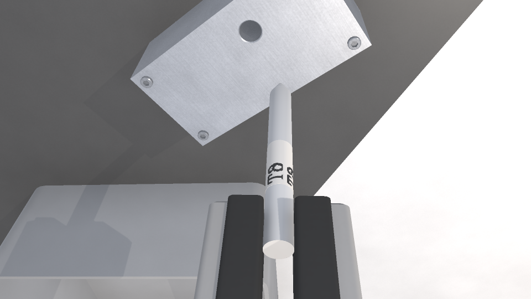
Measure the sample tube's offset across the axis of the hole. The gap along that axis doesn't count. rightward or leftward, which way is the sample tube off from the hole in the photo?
rightward
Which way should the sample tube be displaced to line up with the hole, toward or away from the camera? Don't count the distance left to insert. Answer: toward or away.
toward
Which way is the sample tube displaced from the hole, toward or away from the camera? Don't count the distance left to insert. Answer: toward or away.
away
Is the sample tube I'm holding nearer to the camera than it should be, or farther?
It's farther than it should be.
